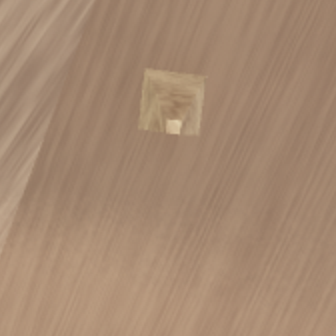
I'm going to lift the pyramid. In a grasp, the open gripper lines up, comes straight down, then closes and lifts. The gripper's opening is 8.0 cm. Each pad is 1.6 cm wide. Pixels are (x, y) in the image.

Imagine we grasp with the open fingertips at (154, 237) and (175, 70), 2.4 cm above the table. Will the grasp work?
Yes
